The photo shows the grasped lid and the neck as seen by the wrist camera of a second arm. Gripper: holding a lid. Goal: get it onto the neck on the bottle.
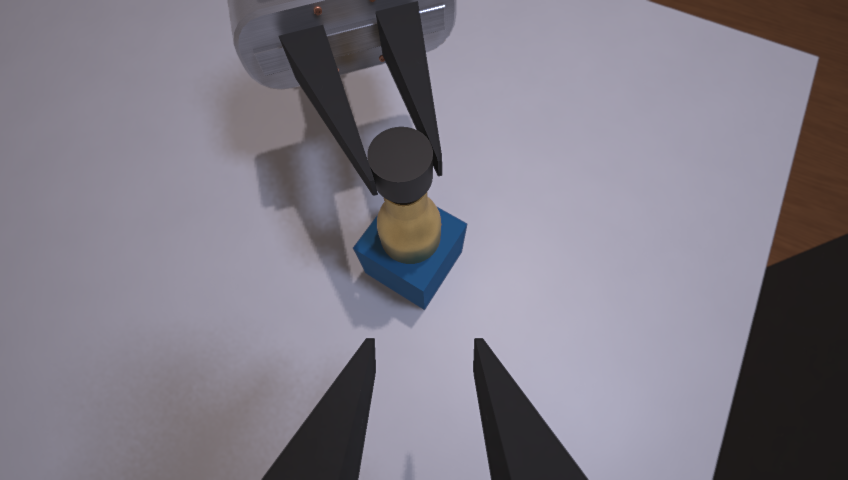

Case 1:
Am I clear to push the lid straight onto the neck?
Yes. It's lined up and straight, so slide it straight on.
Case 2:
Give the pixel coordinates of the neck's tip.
[404, 185]
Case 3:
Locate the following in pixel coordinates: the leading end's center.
[403, 176]
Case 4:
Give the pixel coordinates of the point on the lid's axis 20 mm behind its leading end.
[400, 156]
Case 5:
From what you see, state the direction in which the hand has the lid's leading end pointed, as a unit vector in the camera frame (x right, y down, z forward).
[0.02, 0.38, 0.93]
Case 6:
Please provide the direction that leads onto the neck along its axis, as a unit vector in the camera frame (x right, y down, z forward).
[0.02, 0.38, 0.93]
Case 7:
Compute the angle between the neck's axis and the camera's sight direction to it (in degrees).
30°
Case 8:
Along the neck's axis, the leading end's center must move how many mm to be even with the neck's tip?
9.4 mm
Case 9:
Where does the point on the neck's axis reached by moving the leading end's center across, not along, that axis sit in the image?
[403, 176]
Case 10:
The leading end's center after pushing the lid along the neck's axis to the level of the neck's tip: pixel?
[404, 185]
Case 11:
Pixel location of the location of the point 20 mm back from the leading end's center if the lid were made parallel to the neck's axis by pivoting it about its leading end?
[400, 156]
